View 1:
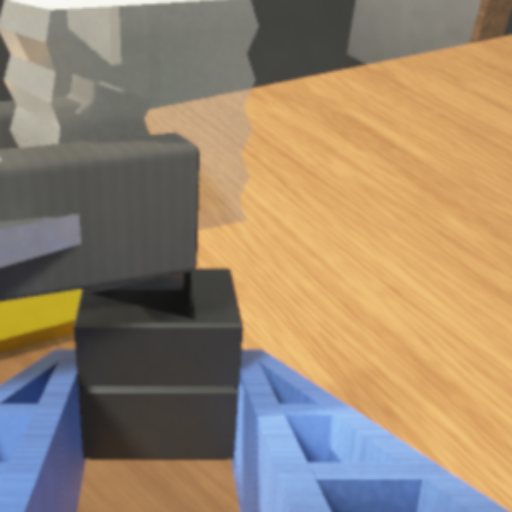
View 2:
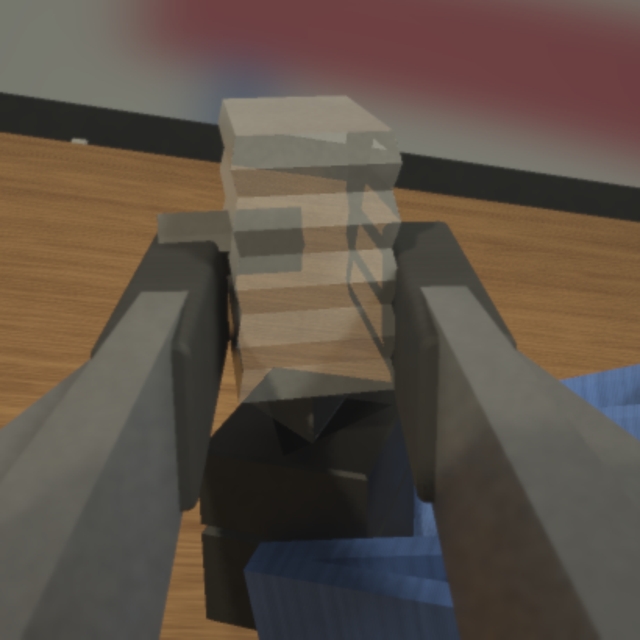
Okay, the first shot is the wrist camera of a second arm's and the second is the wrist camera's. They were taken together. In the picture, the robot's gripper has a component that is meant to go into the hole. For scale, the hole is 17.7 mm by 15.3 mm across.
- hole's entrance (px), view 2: (313, 414)
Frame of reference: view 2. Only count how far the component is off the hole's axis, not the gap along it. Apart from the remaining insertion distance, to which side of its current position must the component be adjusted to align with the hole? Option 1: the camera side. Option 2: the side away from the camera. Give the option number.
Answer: 2
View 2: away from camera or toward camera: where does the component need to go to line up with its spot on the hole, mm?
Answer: away from camera, 3.2 mm
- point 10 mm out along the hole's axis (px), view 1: (158, 227)
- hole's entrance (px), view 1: (158, 293)
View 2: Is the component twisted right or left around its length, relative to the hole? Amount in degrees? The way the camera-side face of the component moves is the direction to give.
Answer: right, 28 degrees
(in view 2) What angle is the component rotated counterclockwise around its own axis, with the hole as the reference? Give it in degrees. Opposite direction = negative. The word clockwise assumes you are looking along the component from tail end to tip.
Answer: 28
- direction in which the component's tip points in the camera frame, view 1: [0.01, 0.83, 0.55]
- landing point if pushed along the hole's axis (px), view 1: (134, 293)
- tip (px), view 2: (302, 409)
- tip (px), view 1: (134, 277)
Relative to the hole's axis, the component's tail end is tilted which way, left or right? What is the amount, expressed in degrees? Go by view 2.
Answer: right, 1 degree
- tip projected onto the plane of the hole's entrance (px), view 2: (303, 427)
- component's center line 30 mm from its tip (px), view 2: (299, 164)
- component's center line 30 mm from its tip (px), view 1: (127, 51)
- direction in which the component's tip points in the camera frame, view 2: [0.00, 0.97, 0.25]
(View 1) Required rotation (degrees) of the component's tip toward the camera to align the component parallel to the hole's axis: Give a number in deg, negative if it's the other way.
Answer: 1
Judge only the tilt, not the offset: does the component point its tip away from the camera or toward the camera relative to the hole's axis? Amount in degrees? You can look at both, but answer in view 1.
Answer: away, 1 degree
